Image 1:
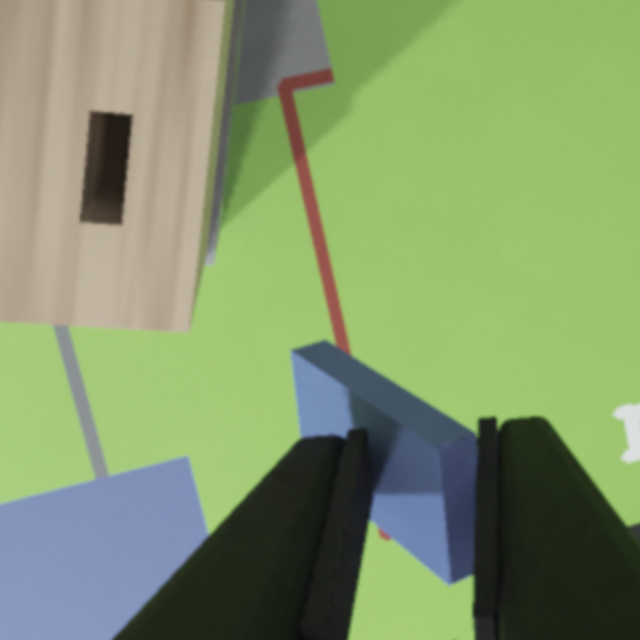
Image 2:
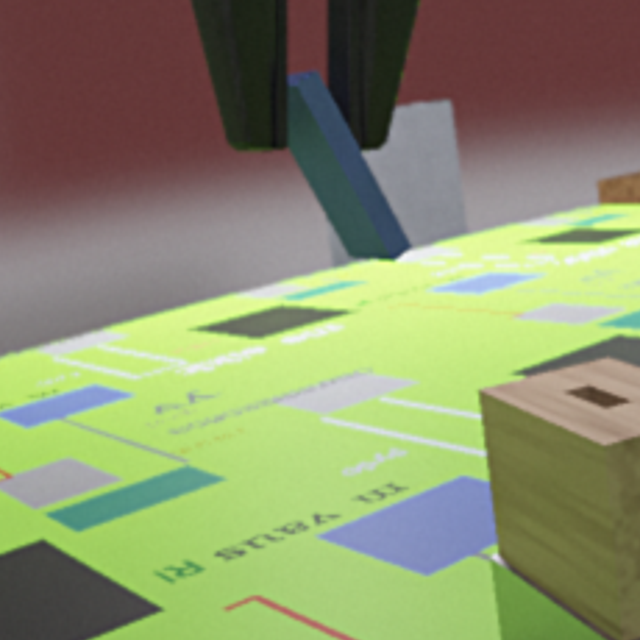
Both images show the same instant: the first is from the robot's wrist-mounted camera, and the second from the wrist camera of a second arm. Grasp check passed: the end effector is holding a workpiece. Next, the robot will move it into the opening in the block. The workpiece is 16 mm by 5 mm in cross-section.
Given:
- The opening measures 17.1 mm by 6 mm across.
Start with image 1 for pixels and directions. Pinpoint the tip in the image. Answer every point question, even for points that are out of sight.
[313, 401]

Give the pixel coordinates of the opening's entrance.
[106, 168]

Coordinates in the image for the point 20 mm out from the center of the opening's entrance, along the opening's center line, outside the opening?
[84, 205]

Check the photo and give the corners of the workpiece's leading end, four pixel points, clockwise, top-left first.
[289, 349], [324, 338], [337, 451], [303, 464]

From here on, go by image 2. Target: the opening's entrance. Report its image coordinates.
[597, 396]

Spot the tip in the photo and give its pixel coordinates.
[380, 253]

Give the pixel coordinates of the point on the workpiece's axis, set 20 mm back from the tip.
[332, 165]

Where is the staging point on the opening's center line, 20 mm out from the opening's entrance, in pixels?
[586, 294]

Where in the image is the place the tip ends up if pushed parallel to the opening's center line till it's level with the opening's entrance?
[403, 412]

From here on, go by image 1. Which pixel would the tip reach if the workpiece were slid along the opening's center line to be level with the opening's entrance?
[311, 315]

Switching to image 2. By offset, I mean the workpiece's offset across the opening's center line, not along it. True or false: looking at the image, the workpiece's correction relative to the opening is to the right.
True

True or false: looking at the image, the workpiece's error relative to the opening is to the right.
False

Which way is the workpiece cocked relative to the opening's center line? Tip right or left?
Right

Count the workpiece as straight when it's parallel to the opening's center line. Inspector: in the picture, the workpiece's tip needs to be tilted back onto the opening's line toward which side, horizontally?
Left

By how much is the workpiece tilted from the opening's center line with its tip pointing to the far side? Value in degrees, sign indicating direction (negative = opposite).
15

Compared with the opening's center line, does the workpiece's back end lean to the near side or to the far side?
Near side

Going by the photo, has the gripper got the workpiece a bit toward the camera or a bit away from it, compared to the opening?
A bit away from the camera, 6 mm.

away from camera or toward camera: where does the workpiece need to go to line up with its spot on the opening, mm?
toward camera, 6 mm

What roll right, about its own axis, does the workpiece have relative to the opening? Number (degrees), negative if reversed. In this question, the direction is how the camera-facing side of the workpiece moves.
12

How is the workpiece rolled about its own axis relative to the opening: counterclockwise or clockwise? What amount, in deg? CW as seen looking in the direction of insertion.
12° counterclockwise
